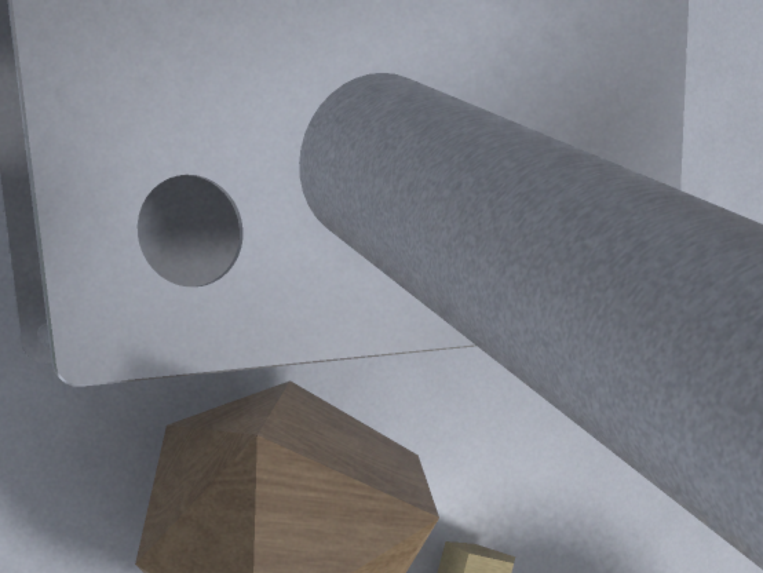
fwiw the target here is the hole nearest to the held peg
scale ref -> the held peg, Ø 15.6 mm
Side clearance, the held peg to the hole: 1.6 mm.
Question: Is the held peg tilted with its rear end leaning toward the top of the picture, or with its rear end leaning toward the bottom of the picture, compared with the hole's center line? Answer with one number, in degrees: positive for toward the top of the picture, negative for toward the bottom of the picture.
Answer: -15

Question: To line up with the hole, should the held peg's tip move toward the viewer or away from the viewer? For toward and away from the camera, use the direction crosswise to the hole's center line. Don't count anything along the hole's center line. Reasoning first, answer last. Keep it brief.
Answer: Tip at (376, 161), hole at (191, 231)
Gap along the axis ≈ 91.5 mm
Pushed straight in, it lands at (142, 189)
Its miss has a component of 45.1 px toward the viewer
Scale that way ≈ 5.72 px/mm
Offset = 45.1 / 5.72 = 7.9 mm
=> Away

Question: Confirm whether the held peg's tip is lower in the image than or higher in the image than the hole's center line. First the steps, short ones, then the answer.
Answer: Tip at (376, 161), hole at (191, 231)
Gap along the axis ≈ 91.5 mm
Pushed straight in, it lands at (142, 189)
Its miss has a component of 44.6 px toward the top of the picture
Scale that way ≈ 6.12 px/mm
Offset = 44.6 / 6.12 = 7.3 mm
=> Higher

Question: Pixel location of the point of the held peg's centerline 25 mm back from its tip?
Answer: (505, 236)

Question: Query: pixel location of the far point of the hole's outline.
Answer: (242, 228)

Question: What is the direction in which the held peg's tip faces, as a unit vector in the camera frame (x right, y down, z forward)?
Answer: [-0.39, -0.50, 0.78]

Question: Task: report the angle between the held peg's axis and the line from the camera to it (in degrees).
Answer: 27
